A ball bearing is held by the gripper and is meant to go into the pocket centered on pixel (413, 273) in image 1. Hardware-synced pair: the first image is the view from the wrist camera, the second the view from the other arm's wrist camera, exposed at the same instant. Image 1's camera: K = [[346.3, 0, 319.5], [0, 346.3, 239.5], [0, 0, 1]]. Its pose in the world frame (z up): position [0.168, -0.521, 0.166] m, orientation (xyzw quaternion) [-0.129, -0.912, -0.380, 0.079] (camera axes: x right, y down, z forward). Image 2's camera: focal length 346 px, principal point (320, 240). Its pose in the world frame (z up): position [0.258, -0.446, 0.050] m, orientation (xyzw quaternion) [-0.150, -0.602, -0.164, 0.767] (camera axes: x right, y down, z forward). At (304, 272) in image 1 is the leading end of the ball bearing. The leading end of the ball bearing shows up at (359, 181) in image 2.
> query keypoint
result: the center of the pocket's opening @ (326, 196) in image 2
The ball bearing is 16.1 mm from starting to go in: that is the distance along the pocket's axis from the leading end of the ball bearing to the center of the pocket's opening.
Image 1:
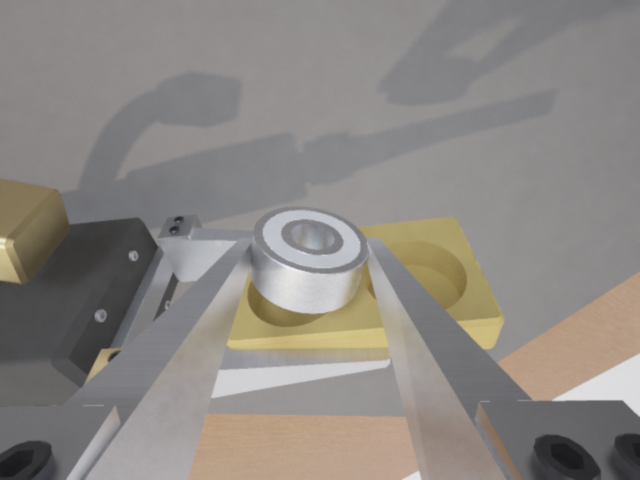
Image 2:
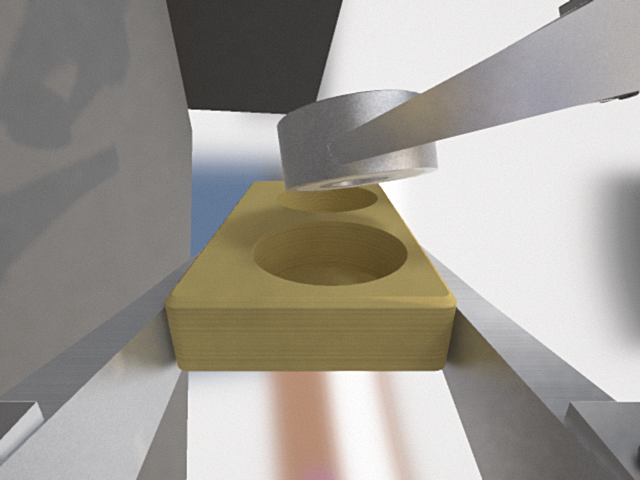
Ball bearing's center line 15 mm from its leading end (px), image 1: (311, 240)
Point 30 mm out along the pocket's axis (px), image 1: (417, 217)
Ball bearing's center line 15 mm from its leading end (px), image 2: (353, 125)
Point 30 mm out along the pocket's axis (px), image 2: (326, 117)
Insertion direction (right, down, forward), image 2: [0.00, 0.92, 0.39]
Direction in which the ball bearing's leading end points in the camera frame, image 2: [0.13, 0.99, 0.07]
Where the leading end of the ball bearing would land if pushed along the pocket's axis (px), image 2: (357, 236)
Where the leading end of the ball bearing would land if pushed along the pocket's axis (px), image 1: (311, 299)
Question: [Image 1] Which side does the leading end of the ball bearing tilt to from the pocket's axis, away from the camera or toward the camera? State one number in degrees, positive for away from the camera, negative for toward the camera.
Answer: -9
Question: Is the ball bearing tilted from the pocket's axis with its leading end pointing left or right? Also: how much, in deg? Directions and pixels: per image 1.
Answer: Left, 18°
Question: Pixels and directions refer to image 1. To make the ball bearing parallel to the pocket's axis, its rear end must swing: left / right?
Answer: Left
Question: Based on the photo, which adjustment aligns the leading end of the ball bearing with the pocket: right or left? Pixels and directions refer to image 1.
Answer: Right
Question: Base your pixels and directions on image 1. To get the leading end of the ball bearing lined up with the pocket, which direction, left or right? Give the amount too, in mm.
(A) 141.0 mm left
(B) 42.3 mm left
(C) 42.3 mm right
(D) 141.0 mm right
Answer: C
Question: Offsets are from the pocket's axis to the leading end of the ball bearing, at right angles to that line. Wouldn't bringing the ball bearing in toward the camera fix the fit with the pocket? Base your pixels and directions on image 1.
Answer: No
